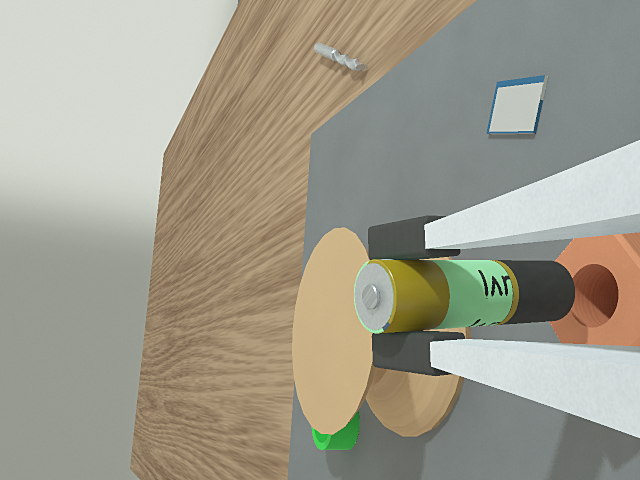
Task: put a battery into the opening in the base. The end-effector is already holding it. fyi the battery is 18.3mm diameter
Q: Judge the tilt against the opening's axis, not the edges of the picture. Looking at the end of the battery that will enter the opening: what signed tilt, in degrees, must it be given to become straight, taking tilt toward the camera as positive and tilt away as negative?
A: 8°
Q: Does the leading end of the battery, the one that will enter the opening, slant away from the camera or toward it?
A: away
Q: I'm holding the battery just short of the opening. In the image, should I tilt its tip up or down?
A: Down
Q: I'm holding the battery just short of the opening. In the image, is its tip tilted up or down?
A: Up
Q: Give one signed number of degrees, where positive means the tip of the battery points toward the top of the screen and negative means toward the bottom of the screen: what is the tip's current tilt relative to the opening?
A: 6
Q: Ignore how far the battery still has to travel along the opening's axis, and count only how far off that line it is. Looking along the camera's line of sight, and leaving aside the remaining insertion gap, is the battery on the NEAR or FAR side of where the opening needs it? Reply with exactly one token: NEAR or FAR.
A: FAR
